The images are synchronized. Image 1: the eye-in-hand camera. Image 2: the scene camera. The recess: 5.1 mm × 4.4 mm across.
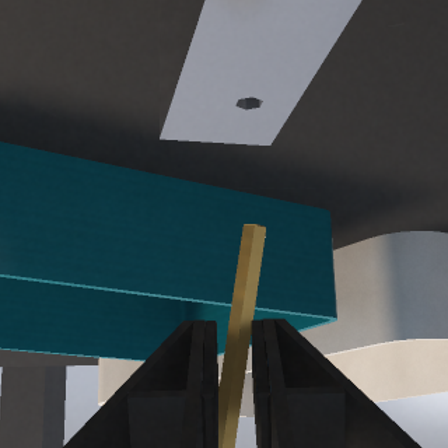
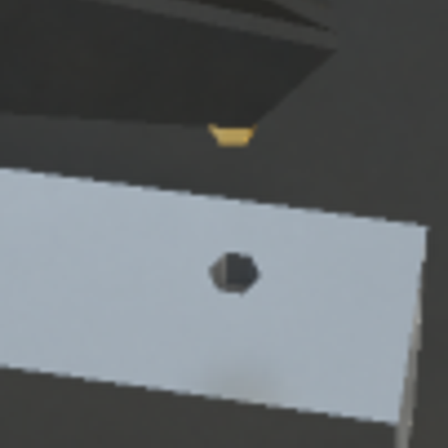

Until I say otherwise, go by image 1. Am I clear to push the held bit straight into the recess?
Not yet. Swing the held bit's rear end 10 degrees right and 6 degrees closer to the camera, pivoting on its tip. Roll it 13 degrees clockwise, as seen from its rear end. Then guide it straight in.
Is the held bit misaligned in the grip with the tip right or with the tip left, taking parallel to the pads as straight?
right
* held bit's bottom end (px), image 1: [255, 226]
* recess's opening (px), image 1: [249, 103]
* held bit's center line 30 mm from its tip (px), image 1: [228, 408]
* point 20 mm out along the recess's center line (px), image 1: [253, 211]
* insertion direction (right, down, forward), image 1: [-0.02, -0.94, 0.33]
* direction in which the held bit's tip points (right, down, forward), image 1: [0.15, -0.96, 0.22]
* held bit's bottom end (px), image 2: [232, 126]
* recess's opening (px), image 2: [234, 273]
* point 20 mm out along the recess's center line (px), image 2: [231, 146]
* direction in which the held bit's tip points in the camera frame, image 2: [-0.10, 0.54, 0.84]
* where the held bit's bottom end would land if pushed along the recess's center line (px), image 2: [235, 271]
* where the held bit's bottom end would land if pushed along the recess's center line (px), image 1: [250, 103]
